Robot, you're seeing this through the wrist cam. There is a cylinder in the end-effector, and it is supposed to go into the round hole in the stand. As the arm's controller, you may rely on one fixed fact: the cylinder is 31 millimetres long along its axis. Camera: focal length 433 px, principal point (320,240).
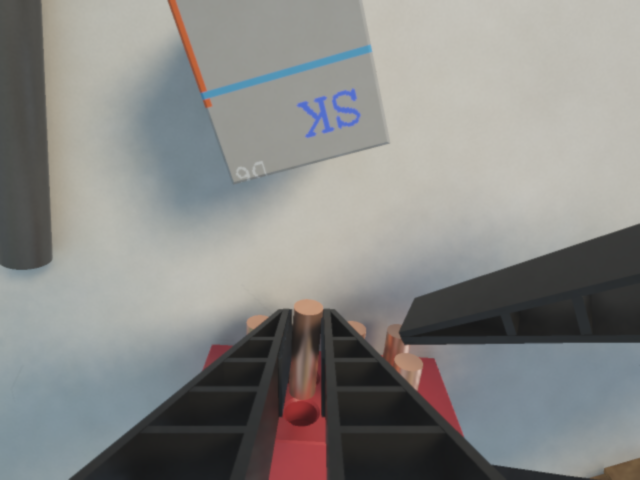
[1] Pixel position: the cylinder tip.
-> (301,390)

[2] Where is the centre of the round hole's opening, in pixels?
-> (300,411)

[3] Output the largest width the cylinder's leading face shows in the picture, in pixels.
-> 27 px

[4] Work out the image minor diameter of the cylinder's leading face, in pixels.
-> 19 px

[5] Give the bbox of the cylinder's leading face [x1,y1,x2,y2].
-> [288, 380, 315, 400]

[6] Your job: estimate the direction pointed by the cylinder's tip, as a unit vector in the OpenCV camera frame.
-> [-0.08, 0.92, 0.39]

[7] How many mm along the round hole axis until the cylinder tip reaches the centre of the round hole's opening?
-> 6.7 mm

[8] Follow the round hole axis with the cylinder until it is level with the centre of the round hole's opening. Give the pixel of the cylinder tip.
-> (300,406)

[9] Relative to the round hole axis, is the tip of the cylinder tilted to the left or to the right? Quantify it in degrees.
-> 0.0°

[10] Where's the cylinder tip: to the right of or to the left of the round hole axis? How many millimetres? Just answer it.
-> Left, 0.2 mm

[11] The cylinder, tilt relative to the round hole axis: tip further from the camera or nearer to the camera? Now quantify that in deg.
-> 0.0°

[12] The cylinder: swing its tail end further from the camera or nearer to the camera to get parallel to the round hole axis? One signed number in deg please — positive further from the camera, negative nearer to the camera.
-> 0.0

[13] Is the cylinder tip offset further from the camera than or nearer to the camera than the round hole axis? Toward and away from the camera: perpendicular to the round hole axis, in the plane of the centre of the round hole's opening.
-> Further

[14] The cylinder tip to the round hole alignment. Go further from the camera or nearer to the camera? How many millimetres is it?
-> Nearer, 2.0 mm

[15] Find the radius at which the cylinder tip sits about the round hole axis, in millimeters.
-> 2.0 mm
